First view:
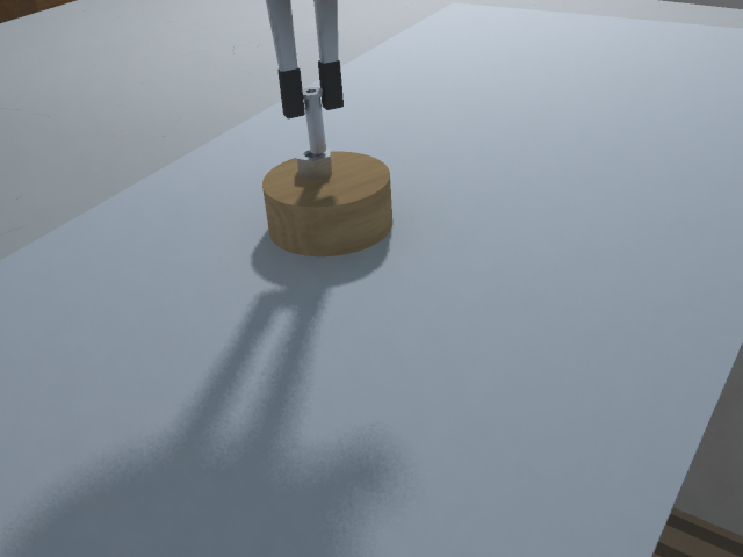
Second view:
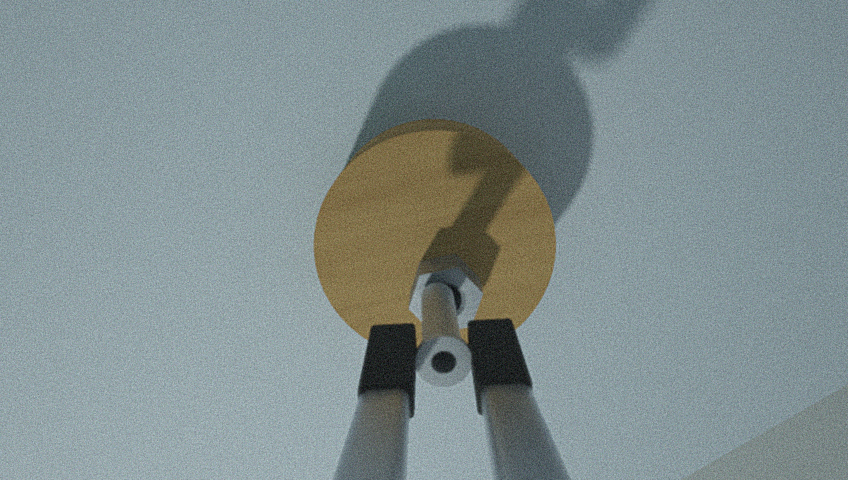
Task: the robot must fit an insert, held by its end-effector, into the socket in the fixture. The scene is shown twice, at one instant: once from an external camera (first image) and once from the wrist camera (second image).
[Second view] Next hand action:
Move the insert 2.1 mm to the right and 2.1 mm further from the camera. Then push it straight in.
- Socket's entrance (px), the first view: (313, 153)
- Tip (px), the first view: (318, 150)
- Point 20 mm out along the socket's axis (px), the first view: (309, 116)
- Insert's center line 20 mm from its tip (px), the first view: (314, 113)
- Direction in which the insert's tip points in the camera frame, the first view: [0.08, 0.83, 0.55]
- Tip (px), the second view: (437, 297)
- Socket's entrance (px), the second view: (445, 301)
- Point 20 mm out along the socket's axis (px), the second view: (448, 339)
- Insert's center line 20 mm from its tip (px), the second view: (440, 334)
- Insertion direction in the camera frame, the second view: [0.01, -0.32, 0.95]
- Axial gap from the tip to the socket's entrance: 2.0 mm
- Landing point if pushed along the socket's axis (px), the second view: (437, 294)
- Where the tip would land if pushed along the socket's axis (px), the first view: (318, 153)
